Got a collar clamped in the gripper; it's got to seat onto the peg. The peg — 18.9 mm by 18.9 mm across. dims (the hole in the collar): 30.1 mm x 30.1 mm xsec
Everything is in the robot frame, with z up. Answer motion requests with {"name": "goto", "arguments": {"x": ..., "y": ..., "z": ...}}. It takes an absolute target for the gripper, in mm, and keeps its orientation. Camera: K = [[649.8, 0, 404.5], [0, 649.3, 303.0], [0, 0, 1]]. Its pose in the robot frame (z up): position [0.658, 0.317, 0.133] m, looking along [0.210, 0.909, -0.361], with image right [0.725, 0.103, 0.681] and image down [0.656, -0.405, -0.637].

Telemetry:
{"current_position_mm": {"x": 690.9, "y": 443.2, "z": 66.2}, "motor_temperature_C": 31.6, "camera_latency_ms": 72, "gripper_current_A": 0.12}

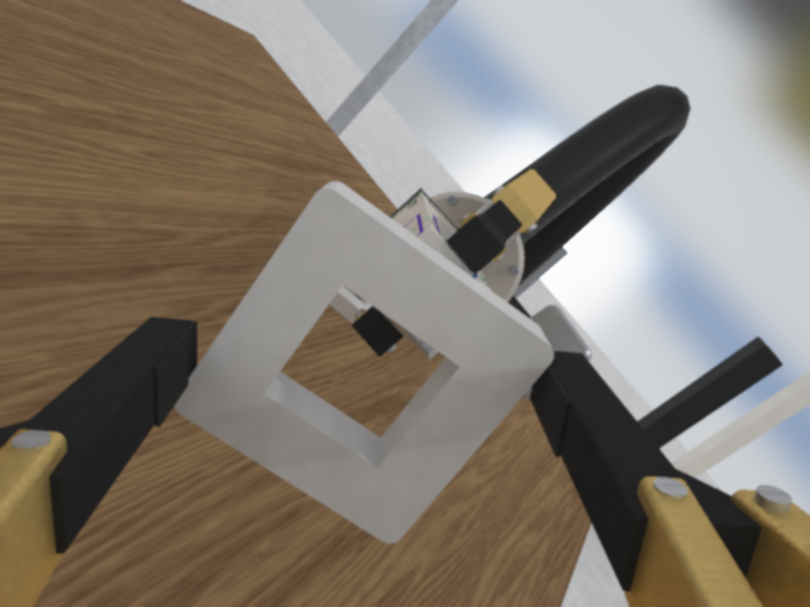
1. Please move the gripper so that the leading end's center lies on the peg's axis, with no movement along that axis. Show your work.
Now at {"x": 690.9, "y": 443.2, "z": 66.2}
Move by {"x": 6.7, "y": 2.7, "z": 15.8}
x: 690.9 + 6.7 = 697.6
y: 443.2 + 2.7 = 445.9
z: 66.2 + 15.8 = 82.0
So: {"name": "goto", "arguments": {"x": 697.6, "y": 445.9, "z": 82.0}}
